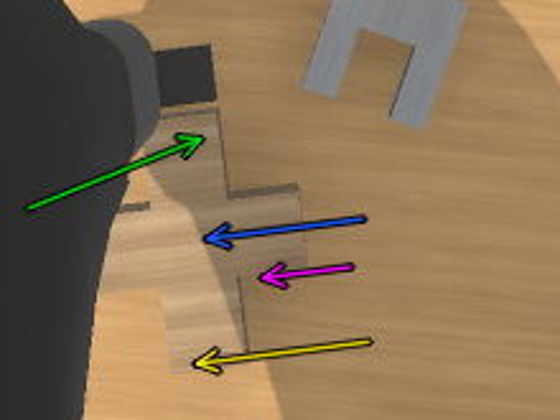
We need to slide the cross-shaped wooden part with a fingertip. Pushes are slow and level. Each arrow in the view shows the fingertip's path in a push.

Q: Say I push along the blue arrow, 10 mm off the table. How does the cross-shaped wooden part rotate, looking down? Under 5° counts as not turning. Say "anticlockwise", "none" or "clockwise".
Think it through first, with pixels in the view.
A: The push goes from (363, 219) to (207, 238).
In the view, it goes mostly left.
The center of mass is at (195, 237).
The push's line passes through the center of mass.
Pushing left, through the center of mass, slides it with almost no turn.
Answer: none
